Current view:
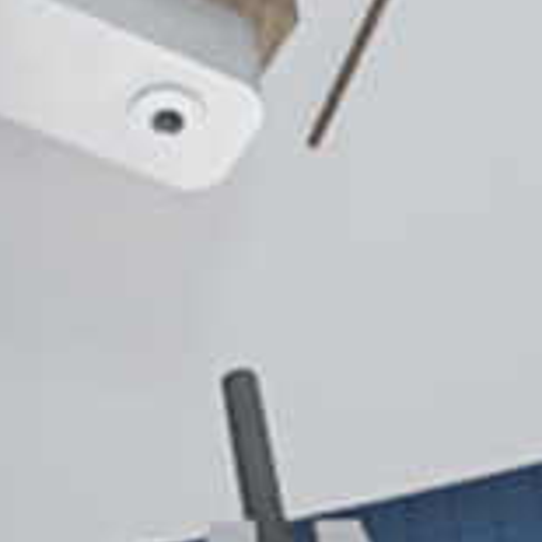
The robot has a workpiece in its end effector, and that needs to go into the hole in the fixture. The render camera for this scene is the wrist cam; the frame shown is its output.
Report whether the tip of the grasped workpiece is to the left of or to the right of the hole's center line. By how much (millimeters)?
right, 12.3 mm
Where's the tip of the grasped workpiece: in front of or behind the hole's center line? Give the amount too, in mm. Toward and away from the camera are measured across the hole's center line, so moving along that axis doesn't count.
in front, 0.2 mm
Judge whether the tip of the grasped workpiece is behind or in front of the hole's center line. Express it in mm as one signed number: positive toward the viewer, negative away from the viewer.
0.2
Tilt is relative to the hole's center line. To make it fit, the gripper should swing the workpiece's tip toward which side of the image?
Right
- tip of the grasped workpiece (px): (239, 380)
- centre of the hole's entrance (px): (167, 123)
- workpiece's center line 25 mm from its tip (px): (262, 507)
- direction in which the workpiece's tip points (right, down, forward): [-0.10, -0.65, 0.75]
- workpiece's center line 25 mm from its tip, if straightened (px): (243, 509)
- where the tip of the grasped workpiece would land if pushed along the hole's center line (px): (229, 121)
